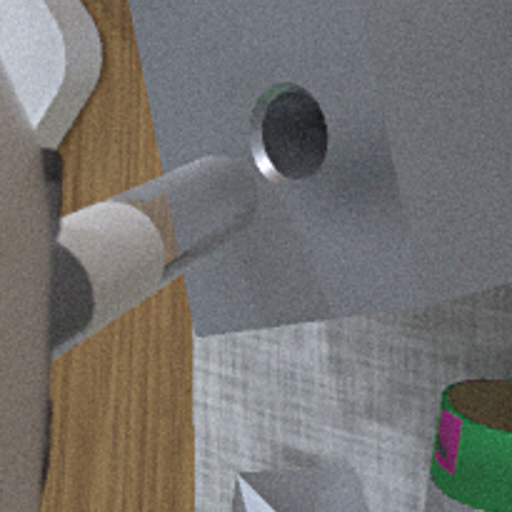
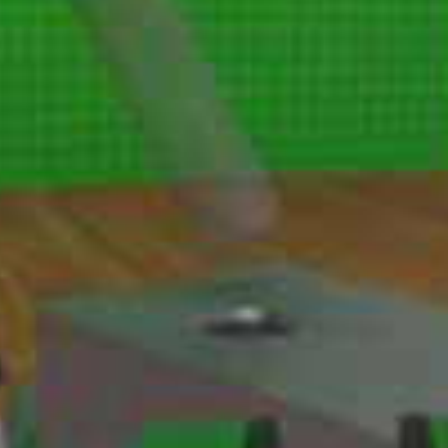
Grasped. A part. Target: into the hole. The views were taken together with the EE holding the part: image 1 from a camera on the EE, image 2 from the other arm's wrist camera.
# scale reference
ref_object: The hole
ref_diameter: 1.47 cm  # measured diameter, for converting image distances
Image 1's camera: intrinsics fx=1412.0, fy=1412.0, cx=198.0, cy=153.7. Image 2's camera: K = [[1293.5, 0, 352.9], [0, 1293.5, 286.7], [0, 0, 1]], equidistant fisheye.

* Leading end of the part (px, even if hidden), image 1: [219, 196]
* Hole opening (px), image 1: [288, 136]
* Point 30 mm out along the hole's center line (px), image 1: [150, 154]
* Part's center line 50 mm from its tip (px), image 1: [112, 255]
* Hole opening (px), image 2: [247, 322]
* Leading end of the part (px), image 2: [243, 229]
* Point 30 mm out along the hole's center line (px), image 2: [249, 129]
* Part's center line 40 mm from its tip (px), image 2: [125, 11]
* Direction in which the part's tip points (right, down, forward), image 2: [0.41, 0.79, 0.45]
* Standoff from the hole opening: 12.8 mm
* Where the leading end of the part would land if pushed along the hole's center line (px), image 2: [242, 307]
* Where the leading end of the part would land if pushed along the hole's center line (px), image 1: [274, 187]
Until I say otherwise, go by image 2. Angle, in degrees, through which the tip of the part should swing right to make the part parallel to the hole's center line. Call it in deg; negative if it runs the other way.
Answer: -27
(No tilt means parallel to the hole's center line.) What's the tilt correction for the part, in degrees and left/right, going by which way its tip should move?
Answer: 27° left
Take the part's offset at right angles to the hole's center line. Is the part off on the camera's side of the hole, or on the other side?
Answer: the other side
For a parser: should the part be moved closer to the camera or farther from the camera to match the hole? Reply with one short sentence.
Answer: It should be moved closer to the camera.
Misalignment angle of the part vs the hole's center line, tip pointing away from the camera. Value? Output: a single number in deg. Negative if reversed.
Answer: +14
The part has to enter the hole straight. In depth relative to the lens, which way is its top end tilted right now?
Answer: Toward the lens
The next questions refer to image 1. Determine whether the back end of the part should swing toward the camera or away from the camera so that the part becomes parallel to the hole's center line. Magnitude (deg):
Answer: Away, 30°
